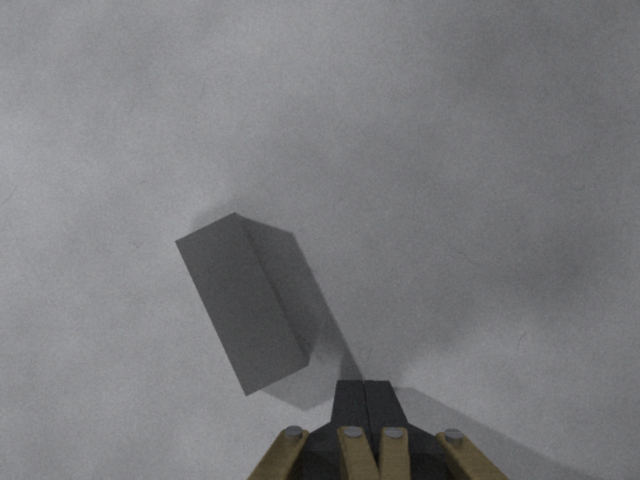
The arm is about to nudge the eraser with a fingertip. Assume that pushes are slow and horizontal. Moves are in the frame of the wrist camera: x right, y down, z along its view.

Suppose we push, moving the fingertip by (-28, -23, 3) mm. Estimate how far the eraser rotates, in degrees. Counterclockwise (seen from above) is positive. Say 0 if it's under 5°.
0
